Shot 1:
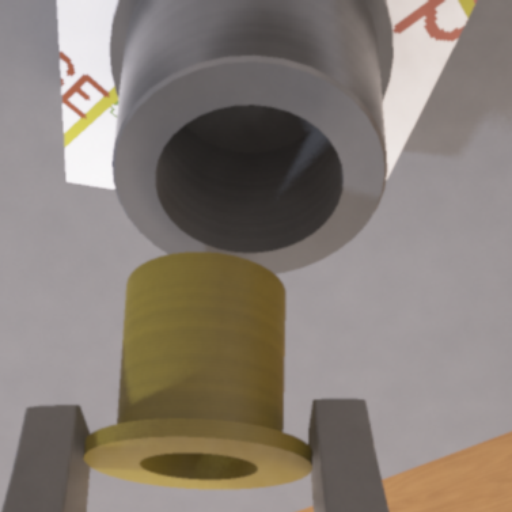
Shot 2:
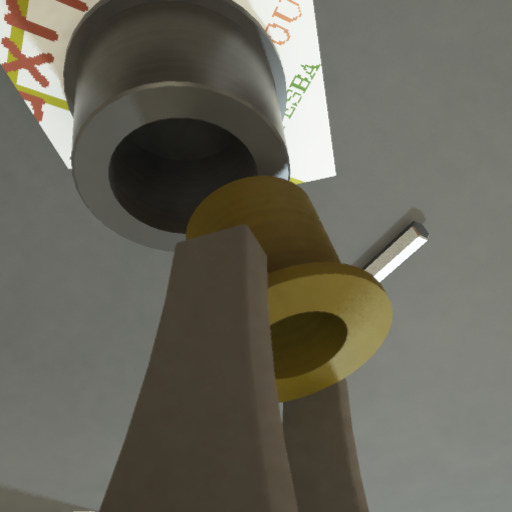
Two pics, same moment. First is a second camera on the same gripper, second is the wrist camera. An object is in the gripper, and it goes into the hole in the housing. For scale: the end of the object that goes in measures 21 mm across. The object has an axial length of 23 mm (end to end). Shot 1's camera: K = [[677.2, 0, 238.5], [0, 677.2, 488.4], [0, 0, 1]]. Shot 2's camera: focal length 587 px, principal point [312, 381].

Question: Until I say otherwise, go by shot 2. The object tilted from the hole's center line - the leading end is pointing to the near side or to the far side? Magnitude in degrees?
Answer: Far side, 3 degrees
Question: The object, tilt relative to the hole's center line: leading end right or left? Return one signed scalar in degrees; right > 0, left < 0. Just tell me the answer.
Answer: -10
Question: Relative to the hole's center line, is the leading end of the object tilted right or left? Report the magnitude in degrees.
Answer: Left, 10 degrees
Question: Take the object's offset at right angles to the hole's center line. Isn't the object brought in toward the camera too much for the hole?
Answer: No
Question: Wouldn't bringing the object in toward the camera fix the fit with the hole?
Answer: Yes
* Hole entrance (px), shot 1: [249, 188]
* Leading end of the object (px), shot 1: [206, 294]
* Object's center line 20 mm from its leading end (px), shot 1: [200, 440]
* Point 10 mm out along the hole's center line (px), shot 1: [248, 252]
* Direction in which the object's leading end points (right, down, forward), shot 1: [0.03, -0.98, 0.20]
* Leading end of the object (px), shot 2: [251, 231]
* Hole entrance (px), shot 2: [185, 181]
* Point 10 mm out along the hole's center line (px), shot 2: [188, 227]
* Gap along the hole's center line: 10.0 mm
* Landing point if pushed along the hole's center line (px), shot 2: [245, 187]
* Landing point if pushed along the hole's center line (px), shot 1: [209, 234]
